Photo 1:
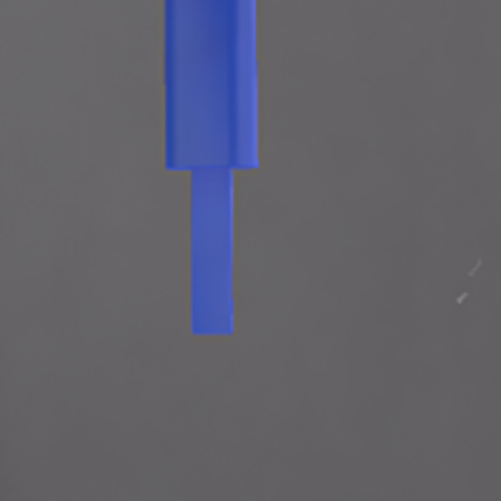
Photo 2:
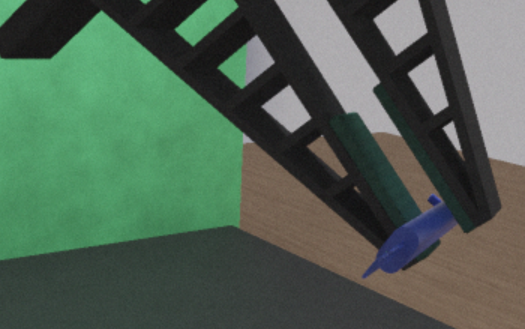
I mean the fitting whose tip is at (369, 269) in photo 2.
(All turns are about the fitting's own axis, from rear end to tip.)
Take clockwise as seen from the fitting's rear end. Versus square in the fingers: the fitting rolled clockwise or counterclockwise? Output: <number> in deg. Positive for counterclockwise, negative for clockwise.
-18
